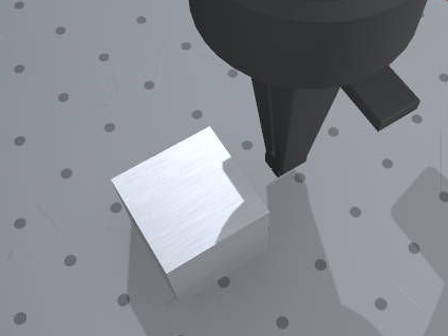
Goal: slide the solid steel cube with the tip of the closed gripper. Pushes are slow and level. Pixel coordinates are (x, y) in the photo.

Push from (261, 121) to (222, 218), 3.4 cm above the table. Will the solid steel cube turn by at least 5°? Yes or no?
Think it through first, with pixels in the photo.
In the photo, it goes mostly down.
The center of mass is at (194, 217). Projected to the push's height, it's at (192, 210).
The push's line passes right of the center of mass.
Pushing down, right of the center of mass, turns it clockwise.
Answer: Yes
